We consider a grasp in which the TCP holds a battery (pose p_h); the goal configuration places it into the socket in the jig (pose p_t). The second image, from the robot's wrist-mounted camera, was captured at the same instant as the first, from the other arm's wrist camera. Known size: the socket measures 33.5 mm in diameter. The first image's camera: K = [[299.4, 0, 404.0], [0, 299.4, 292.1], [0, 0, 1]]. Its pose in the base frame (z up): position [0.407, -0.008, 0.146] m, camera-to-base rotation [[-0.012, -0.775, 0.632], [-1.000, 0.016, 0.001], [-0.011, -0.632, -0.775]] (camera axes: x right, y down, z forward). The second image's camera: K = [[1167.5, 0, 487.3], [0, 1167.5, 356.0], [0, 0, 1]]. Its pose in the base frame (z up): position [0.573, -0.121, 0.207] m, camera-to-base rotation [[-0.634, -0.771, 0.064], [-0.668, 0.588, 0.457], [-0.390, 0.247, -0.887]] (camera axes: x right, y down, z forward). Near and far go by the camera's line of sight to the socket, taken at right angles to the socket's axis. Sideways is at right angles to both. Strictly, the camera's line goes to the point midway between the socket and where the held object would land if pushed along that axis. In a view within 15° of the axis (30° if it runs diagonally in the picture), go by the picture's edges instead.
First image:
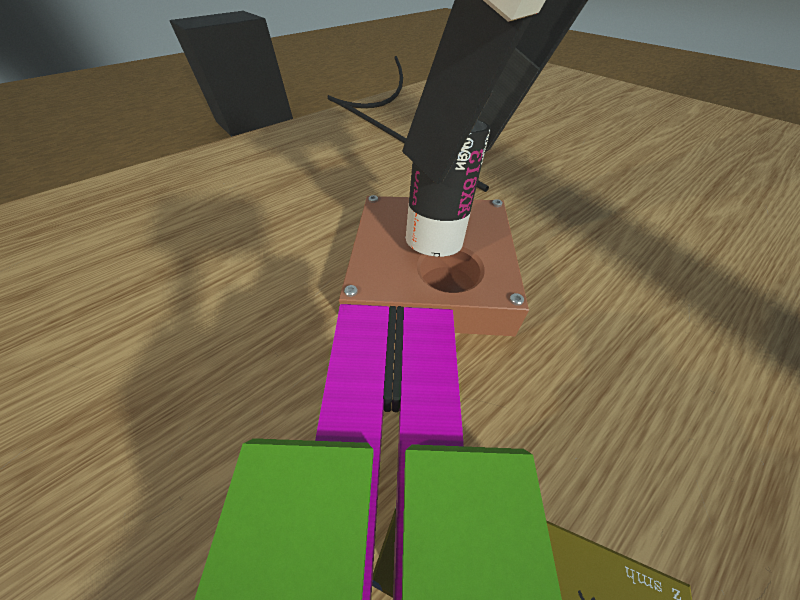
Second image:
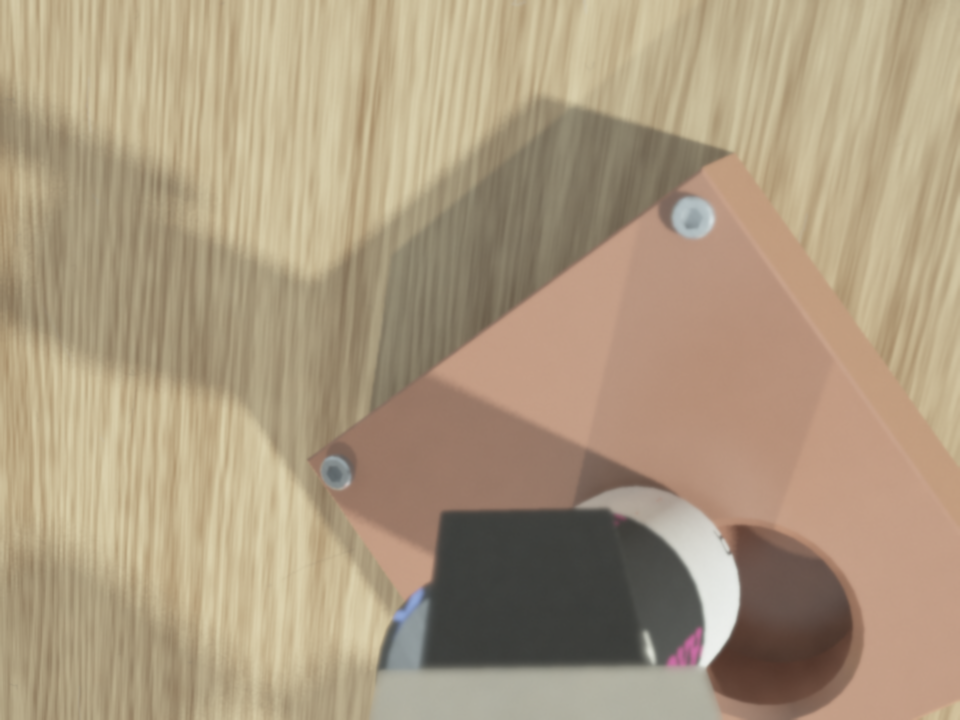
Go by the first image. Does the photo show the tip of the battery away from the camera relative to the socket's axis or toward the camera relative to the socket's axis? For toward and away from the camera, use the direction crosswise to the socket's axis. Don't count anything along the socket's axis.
away

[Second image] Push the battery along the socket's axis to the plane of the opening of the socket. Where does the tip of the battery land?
(650, 570)

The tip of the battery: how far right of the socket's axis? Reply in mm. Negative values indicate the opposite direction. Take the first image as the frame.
-11

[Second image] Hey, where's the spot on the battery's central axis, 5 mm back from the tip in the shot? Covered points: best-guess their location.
(633, 589)

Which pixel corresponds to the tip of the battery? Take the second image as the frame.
(642, 582)

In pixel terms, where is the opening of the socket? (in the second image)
(748, 621)

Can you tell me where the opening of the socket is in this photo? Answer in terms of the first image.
(450, 266)

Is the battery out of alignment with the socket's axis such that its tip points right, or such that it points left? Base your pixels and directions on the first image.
left

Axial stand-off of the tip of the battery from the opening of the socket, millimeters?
5 mm

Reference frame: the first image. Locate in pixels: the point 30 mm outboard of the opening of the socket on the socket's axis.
(457, 223)

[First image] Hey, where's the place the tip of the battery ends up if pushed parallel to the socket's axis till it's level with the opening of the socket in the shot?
(433, 247)

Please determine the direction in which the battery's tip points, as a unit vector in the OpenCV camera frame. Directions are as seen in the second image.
[0.43, -0.07, 0.90]

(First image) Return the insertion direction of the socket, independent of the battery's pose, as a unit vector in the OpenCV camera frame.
[0.01, 0.63, 0.77]

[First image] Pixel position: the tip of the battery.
(434, 240)

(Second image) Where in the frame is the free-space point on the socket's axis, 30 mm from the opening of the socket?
(709, 713)

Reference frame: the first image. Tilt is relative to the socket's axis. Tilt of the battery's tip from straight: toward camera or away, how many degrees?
Toward, 10°
